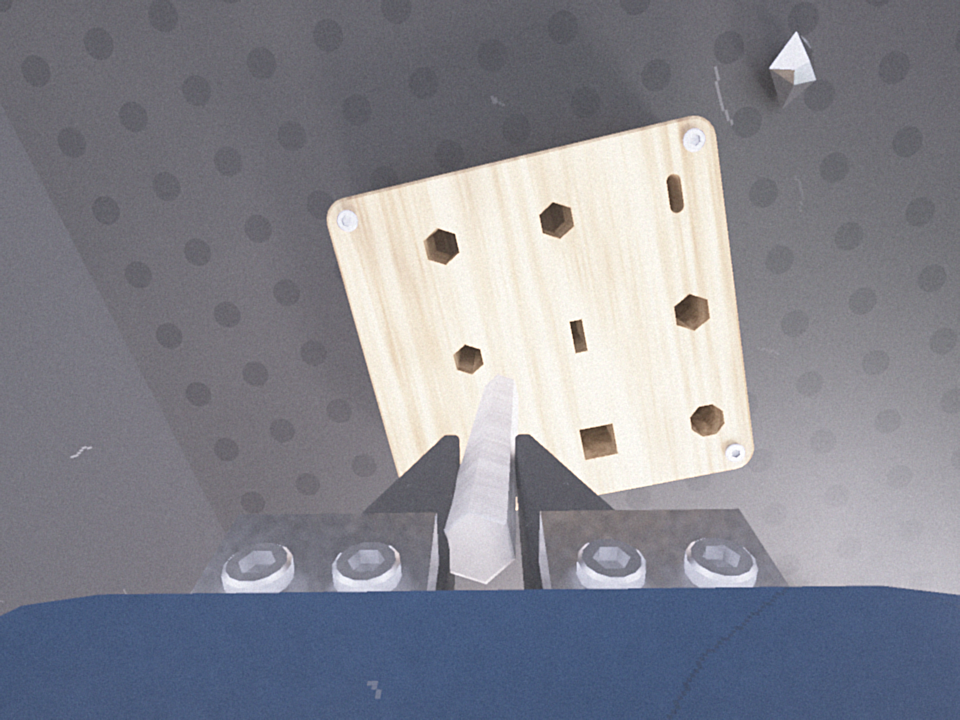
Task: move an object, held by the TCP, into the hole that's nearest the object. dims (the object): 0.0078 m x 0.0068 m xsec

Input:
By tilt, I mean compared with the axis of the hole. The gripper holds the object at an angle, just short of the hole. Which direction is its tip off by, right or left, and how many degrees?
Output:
Right, 2 degrees
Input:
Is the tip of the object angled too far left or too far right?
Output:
Too far right
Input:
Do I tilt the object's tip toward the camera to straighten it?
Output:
Yes.
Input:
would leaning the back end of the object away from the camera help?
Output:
yes
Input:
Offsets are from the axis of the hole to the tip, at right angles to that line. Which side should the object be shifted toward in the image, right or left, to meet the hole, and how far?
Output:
Left, 8.6 mm
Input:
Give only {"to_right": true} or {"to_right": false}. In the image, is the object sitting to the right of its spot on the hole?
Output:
{"to_right": true}
